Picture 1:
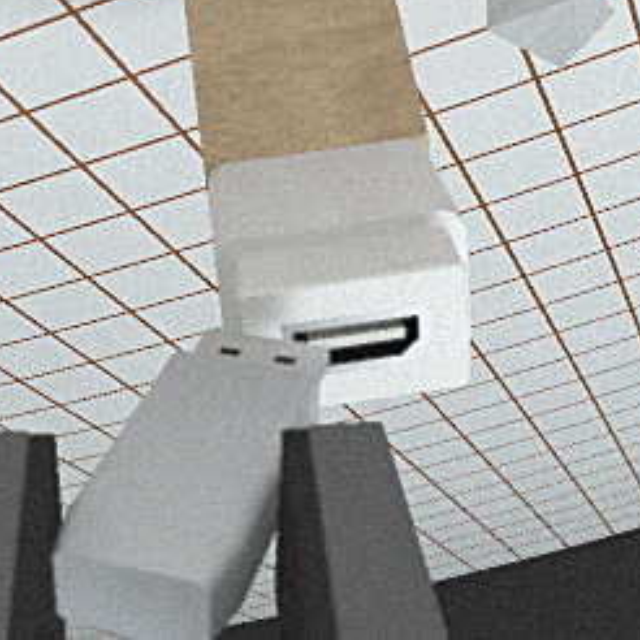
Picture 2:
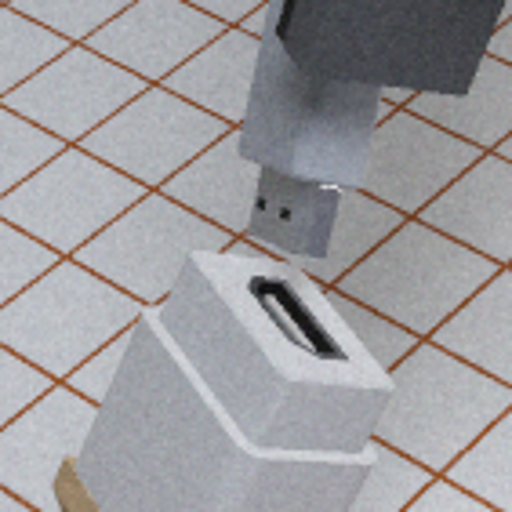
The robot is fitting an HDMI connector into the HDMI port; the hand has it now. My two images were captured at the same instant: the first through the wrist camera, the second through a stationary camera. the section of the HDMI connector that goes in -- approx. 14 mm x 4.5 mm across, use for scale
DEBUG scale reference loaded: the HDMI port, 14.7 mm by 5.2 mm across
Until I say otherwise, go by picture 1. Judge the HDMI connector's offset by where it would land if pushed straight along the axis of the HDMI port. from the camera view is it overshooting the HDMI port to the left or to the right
to the left

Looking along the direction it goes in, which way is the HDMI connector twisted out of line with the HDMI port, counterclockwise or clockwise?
It's twisted 7° clockwise out of line.

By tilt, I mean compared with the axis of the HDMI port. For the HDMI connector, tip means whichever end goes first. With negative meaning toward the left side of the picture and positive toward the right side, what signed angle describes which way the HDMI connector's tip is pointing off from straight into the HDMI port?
+20°

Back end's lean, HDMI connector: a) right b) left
b

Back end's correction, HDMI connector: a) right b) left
a

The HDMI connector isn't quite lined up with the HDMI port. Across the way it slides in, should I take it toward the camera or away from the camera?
away

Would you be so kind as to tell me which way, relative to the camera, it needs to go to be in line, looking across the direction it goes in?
Away from the camera
